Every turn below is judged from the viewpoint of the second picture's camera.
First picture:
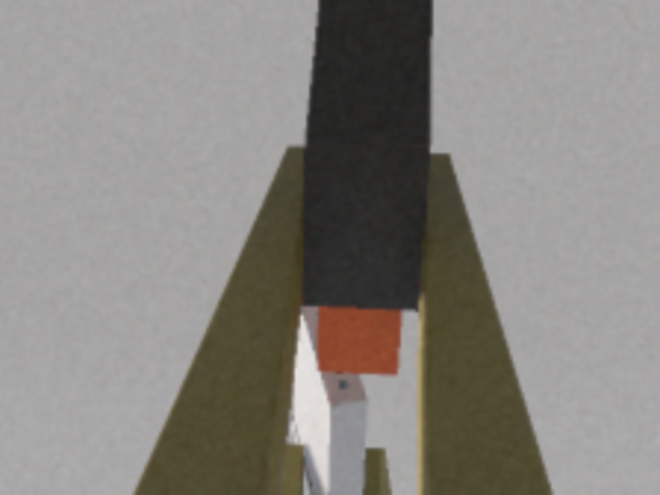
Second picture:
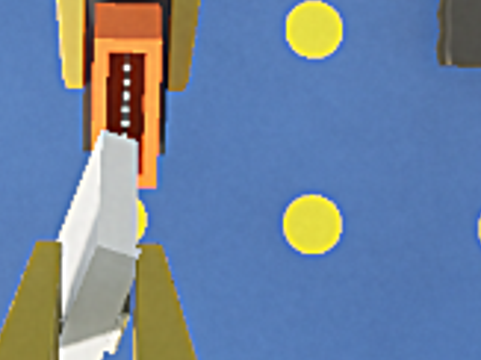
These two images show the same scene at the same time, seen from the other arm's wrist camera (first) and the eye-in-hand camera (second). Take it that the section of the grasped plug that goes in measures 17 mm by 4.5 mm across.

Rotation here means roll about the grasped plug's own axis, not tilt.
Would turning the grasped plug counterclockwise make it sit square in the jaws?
yes
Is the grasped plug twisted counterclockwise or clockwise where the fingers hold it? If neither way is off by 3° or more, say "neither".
clockwise
